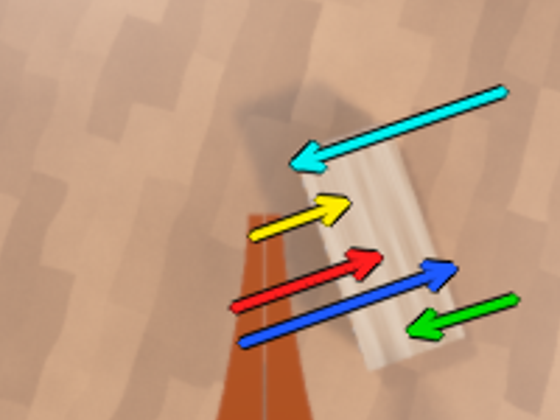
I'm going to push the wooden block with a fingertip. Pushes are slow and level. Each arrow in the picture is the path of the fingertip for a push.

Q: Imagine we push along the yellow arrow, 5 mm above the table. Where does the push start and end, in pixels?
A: From (253, 236) to (344, 203)

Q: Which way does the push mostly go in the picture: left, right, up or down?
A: right

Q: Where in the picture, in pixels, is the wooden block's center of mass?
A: (373, 239)

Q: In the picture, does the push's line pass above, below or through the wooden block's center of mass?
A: Above it

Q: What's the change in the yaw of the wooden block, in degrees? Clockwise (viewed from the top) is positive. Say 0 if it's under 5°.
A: 18
